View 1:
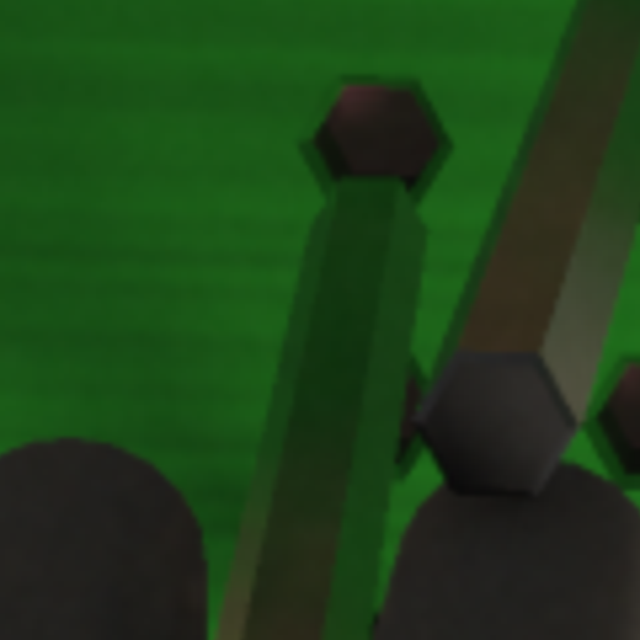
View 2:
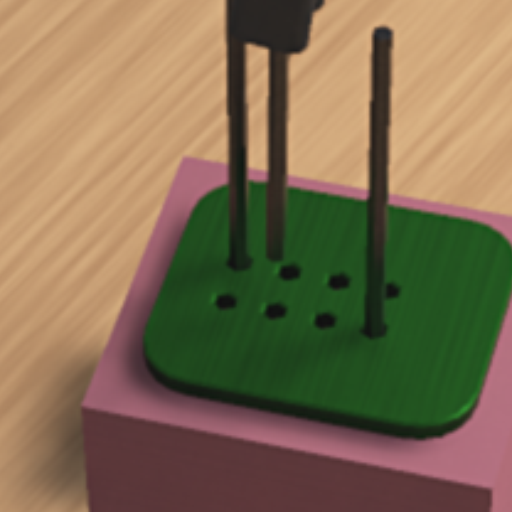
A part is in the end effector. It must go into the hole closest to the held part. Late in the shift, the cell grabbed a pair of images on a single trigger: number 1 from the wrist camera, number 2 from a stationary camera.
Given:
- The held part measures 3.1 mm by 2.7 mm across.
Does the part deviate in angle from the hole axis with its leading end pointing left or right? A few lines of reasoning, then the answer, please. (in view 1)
Leading end at [369, 227]
30 mm back along its center line: [310, 543]
If it were straight, that would be at [217, 544]
The difference has a component of 92.1 px right
At about 47.14 px/mm, that's 92.1 / 47.14 = 2.0 mm
Its tail end leans asin(2.0 / 30) = 4° that way, so its leading end points left
Final answer: left
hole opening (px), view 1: [374, 144]
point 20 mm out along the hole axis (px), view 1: [288, 316]
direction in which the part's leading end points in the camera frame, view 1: [-0.05, -0.07, 1.00]
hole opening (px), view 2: [274, 309]
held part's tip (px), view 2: [275, 256]
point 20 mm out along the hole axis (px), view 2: [274, 213]
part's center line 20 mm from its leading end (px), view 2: [277, 151]
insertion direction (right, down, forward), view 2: [0.04, 0.65, 0.76]
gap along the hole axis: 10.2 mm
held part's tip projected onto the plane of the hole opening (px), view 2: [275, 305]
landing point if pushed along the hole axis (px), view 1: [408, 144]
